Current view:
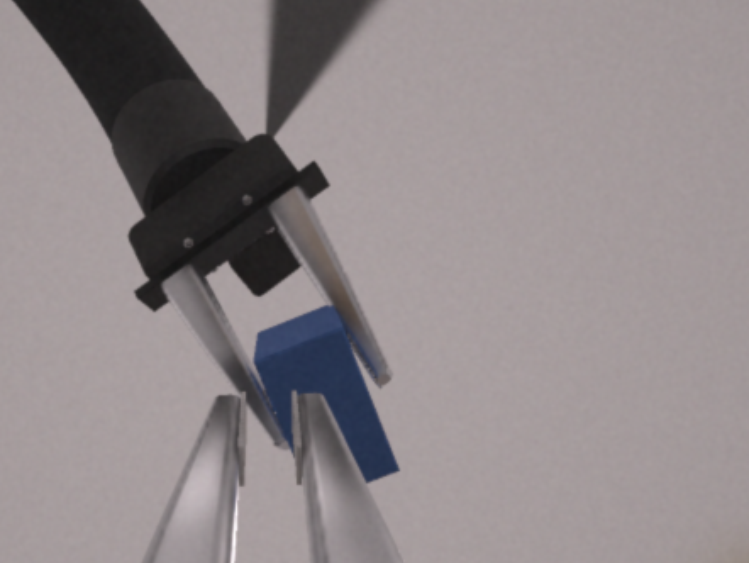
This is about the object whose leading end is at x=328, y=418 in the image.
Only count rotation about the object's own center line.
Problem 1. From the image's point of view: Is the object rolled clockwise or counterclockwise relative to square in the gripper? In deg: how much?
Clockwise, 13°
